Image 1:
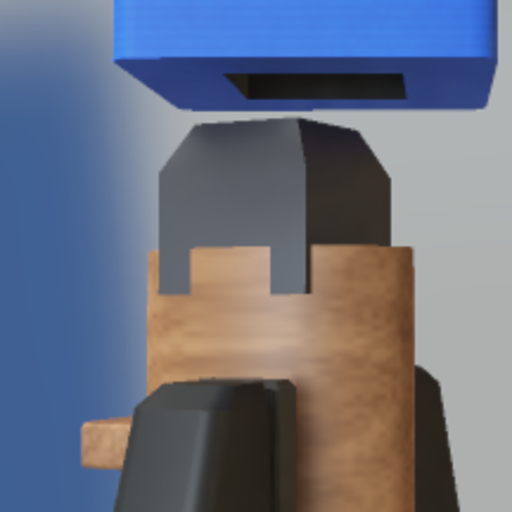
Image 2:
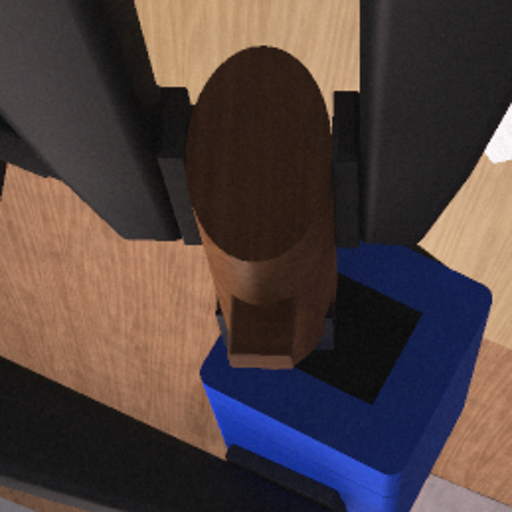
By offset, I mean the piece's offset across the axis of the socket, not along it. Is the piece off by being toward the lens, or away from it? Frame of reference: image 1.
Toward the lens, 6 mm.
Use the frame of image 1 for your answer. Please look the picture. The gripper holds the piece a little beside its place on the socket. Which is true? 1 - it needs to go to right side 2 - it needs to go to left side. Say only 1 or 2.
1
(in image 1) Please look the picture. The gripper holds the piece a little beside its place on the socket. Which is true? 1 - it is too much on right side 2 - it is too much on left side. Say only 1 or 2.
2
